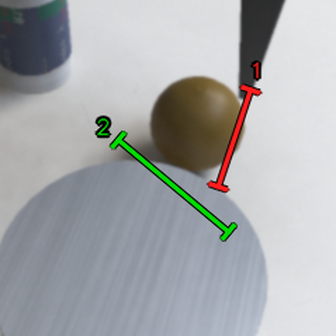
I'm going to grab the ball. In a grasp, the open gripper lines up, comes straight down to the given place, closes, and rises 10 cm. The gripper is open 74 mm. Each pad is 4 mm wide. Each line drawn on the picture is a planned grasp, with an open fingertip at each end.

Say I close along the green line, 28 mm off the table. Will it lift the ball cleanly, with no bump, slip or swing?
No
